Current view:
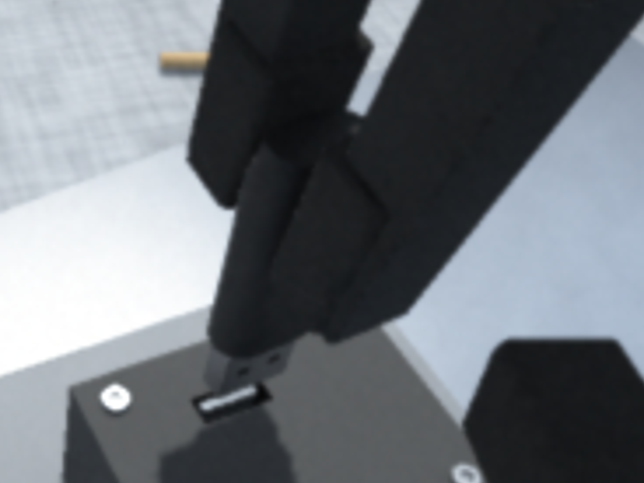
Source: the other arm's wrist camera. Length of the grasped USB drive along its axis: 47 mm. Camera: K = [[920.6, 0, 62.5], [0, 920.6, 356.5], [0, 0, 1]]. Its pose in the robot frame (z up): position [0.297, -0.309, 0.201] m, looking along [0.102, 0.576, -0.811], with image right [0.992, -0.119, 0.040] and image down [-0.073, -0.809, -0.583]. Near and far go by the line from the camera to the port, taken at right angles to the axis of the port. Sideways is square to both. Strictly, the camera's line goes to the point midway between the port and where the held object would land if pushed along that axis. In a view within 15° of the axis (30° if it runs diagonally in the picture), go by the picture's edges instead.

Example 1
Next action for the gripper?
Roll the grasped USB drive 2.6 degrees clockwise, as seen from its top. Shift the grasped USB drive 0.9 mm away from the viewer. Then guide it straight in.
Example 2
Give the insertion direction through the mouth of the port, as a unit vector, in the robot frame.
[0.00, 0.00, -1.00]
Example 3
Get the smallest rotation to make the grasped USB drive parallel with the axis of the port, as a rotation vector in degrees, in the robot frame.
[0, 1, 0]
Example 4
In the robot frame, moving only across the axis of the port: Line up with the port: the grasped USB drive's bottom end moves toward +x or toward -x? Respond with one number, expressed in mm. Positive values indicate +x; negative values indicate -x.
0.0
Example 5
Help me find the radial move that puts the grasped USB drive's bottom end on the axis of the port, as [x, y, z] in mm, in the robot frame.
[0.0, 1.0, 0.0]
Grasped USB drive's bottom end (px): (243, 375)
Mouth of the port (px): (232, 399)
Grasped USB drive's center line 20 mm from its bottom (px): (270, 291)
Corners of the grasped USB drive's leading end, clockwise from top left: (201, 378), (268, 351), (284, 372), (217, 401)
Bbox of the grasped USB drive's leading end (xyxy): [201, 351, 284, 401]
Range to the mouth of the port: 14.9 cm
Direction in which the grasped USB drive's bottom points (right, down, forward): [-0.02, 0.58, 0.81]
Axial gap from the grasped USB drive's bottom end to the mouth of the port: 8.1 mm
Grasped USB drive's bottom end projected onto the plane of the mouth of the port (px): (233, 404)
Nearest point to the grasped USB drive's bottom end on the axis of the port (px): (242, 370)
